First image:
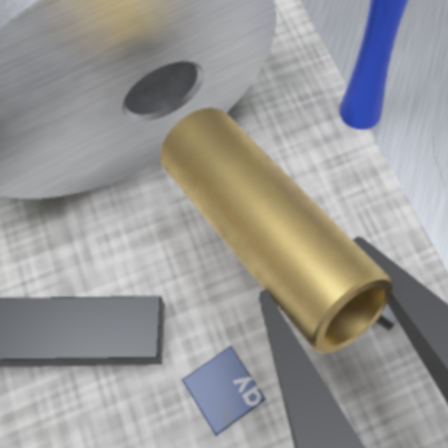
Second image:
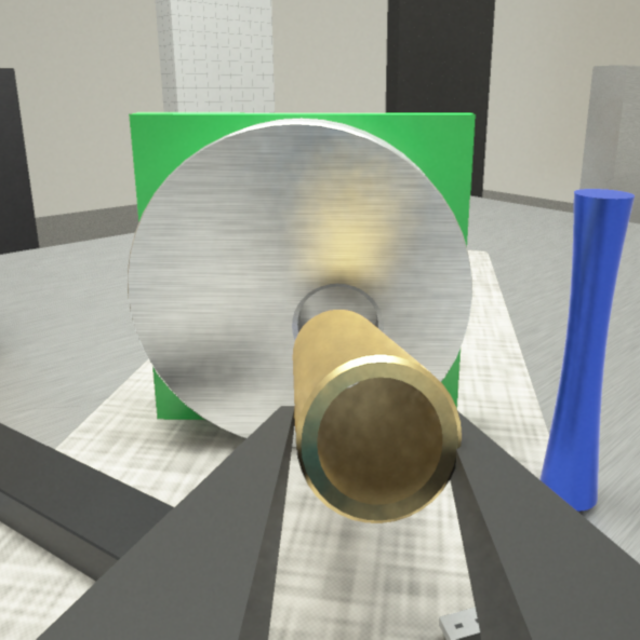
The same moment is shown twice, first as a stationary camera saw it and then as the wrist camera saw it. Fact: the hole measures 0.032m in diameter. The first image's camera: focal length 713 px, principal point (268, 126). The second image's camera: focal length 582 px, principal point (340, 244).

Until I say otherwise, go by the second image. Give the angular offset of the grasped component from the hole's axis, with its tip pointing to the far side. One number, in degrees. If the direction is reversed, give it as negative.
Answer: +16
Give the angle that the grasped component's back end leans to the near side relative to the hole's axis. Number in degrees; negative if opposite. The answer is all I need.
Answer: +16
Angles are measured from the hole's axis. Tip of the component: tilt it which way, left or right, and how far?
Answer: 5° to the right
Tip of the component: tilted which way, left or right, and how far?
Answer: 5° to the left
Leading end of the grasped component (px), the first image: (197, 142)
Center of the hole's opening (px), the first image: (164, 92)
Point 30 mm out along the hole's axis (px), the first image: (199, 151)
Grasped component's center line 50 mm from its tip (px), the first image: (272, 225)
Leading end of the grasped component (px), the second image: (338, 355)
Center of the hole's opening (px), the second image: (337, 326)
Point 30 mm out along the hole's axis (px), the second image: (336, 361)
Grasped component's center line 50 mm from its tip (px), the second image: (354, 388)
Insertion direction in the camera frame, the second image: [0.02, -0.26, 0.96]
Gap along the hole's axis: 2.7 cm
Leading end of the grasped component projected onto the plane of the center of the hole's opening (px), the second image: (339, 324)
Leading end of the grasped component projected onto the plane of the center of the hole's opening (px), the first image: (165, 90)
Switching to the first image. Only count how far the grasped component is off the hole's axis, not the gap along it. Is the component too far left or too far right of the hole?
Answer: right
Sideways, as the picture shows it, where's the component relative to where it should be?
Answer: Too far right
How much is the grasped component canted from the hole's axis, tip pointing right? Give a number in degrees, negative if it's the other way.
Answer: -9
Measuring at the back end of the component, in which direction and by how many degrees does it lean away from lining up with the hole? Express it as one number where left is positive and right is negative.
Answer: -9°
